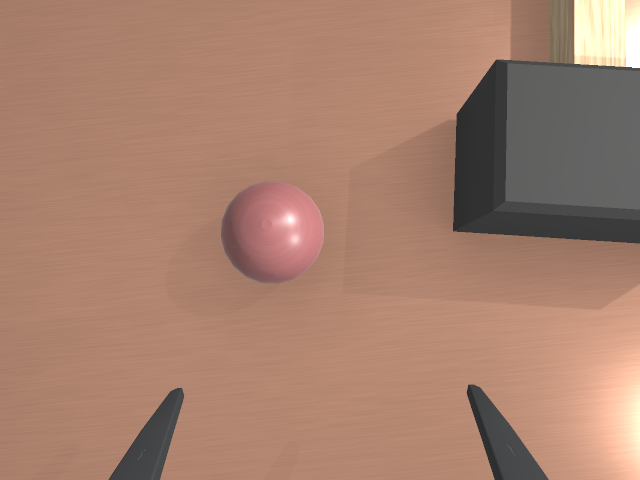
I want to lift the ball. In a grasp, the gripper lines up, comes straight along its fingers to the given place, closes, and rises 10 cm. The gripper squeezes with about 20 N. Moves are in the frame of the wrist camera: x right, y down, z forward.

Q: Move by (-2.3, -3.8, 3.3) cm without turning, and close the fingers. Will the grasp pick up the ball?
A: No

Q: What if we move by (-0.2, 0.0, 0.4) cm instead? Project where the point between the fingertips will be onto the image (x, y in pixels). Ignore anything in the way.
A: (318, 386)

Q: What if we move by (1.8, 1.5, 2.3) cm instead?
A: (373, 409)

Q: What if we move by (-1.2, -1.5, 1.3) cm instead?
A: (289, 333)

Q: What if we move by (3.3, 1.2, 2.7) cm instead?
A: (413, 399)

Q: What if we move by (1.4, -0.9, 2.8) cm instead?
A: (361, 342)

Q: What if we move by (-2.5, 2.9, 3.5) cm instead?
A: (259, 434)
